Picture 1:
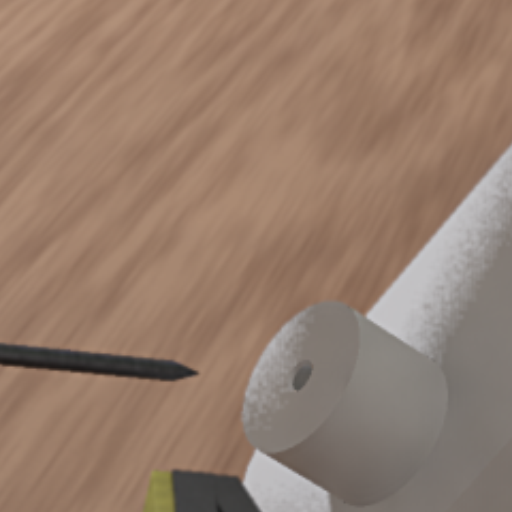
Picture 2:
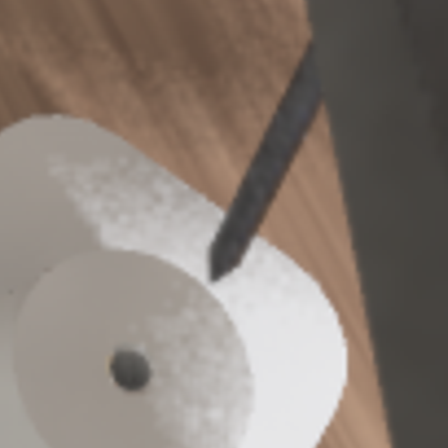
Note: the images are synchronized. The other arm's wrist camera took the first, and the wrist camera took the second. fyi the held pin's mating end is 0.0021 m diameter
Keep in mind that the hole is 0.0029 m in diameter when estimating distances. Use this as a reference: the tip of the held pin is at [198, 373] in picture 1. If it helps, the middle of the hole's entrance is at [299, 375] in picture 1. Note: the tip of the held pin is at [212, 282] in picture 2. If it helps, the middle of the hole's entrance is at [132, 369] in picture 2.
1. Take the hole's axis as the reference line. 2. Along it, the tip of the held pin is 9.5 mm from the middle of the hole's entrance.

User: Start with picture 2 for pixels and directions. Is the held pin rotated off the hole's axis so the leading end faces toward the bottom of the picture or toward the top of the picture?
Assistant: down

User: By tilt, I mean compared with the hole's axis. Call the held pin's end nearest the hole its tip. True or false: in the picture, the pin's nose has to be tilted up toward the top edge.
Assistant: True

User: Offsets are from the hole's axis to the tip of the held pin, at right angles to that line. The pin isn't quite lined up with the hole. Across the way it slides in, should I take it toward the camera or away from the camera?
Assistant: toward
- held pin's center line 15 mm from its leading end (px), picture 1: [71, 361]
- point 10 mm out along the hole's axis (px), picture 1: [224, 328]
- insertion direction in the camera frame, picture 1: [0.80, 0.50, 0.33]
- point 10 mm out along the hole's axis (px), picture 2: [187, 350]
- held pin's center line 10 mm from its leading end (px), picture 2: [256, 193]
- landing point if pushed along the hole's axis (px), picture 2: [158, 305]
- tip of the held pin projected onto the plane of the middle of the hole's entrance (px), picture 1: [269, 417]
